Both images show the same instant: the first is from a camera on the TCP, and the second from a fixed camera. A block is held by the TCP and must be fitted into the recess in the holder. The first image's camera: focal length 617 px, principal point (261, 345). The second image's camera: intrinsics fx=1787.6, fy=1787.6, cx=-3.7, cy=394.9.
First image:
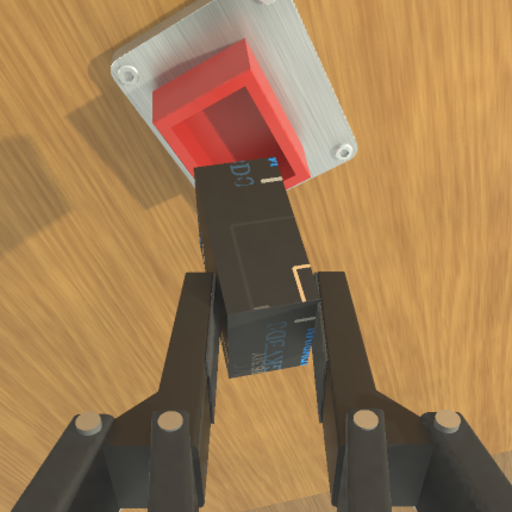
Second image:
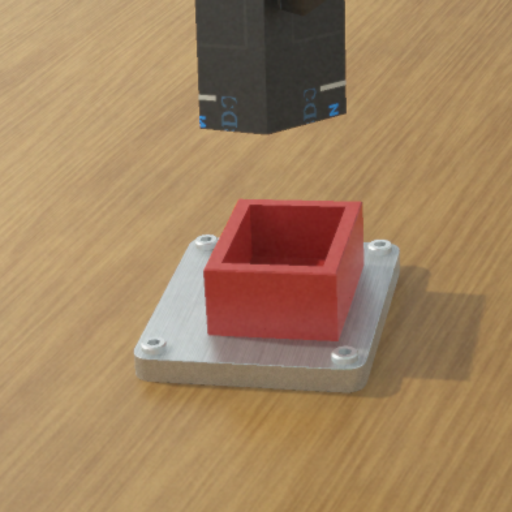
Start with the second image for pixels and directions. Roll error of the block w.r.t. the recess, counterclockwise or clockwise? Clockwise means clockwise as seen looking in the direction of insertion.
clockwise

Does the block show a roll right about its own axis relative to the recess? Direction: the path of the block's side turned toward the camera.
no

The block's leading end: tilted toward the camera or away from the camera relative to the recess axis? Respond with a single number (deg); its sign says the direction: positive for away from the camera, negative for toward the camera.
-12

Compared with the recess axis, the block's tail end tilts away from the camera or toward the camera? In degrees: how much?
away, 12°

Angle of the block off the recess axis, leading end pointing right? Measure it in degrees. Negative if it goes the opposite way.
-1

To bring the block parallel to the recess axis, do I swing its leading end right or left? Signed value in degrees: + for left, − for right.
-1

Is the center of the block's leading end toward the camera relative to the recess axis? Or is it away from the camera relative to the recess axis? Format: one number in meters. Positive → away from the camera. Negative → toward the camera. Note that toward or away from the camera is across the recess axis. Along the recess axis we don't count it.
-0.007
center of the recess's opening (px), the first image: (236, 152)
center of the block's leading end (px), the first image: (234, 204)
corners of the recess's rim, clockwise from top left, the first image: (170, 127), (245, 86), (296, 175), (228, 208)
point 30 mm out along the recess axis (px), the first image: (244, 208)
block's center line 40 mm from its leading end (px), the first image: (265, 319)
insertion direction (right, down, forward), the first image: [-0.11, -0.77, 0.63]
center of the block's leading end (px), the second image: (273, 121)
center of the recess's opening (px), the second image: (284, 234)
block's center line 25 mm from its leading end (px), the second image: (270, 23)
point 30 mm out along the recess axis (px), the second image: (280, 131)
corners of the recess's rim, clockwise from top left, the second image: (249, 204), (345, 206), (323, 266), (221, 263)
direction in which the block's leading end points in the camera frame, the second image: [0.07, 0.95, 0.31]
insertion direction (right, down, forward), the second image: [0.12, 0.86, 0.49]
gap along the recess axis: 0.036 m
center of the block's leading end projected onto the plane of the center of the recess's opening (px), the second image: (279, 245)
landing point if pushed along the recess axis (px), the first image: (226, 135)
